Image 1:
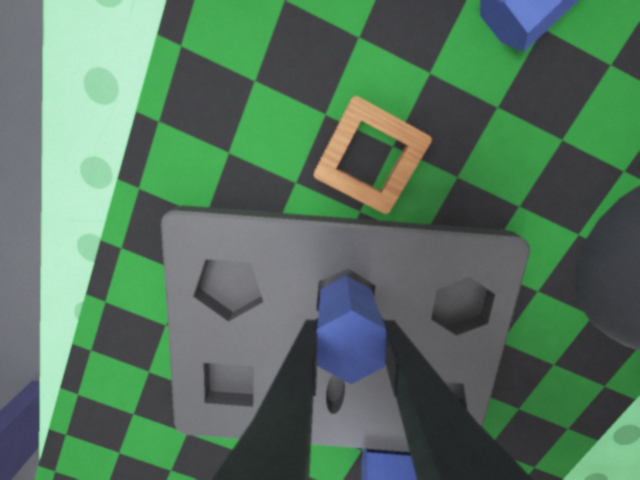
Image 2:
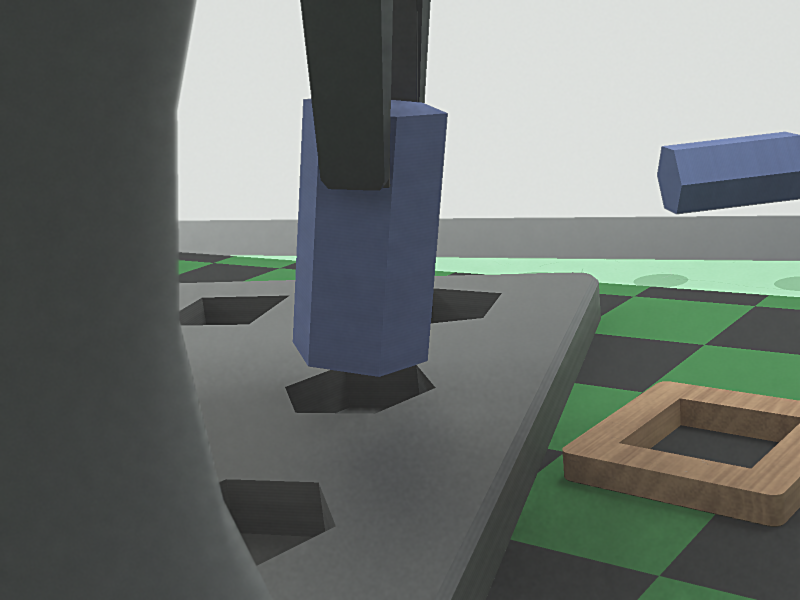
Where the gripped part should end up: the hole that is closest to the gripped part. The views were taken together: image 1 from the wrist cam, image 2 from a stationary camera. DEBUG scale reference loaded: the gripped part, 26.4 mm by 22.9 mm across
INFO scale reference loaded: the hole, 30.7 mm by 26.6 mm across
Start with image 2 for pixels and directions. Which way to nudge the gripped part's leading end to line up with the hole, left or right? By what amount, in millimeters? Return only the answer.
1 mm left
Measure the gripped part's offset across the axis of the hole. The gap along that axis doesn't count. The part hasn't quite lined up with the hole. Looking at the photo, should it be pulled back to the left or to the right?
It should be pulled back to the left.
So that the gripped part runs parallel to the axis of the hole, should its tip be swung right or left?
right
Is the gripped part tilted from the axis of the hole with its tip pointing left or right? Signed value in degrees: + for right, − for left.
-10
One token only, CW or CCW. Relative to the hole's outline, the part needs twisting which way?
CW
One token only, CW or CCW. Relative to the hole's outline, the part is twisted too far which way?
CCW
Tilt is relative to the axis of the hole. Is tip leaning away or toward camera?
away
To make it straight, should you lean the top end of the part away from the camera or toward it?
away
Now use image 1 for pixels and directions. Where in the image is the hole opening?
(345,298)
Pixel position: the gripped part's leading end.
(345,303)
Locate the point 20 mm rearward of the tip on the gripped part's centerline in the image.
(347,319)
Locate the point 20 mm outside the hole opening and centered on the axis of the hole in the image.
(347,320)
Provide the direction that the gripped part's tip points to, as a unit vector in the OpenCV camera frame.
[0.03, -0.16, 0.99]
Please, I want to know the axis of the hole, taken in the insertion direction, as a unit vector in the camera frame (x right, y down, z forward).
[0.02, -0.33, 0.94]
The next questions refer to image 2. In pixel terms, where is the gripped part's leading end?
(359,351)
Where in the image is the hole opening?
(358,387)
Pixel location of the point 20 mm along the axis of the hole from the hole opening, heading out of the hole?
(346,286)
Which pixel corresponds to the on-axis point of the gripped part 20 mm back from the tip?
(365,249)
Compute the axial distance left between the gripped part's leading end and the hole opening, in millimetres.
7
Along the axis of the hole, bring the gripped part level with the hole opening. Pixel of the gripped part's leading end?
(363,387)
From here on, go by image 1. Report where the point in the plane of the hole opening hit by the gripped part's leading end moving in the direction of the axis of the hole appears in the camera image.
(345,296)
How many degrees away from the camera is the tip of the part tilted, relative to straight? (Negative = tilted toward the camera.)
10°
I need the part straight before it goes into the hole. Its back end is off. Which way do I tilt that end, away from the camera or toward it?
Away from the camera.
